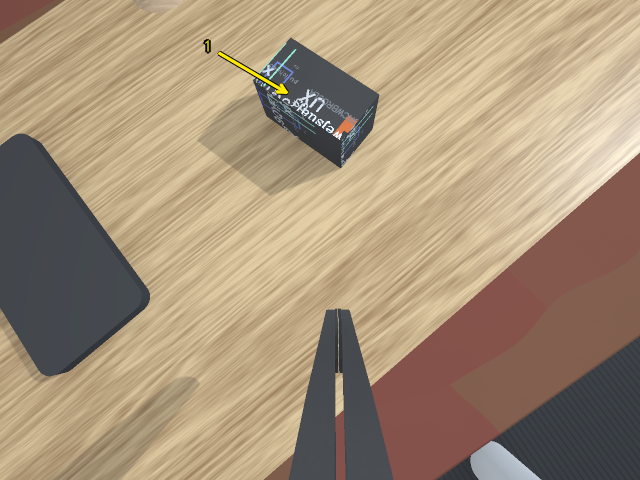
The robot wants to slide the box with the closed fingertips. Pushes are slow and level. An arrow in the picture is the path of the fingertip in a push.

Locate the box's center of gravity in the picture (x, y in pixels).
(317, 106)
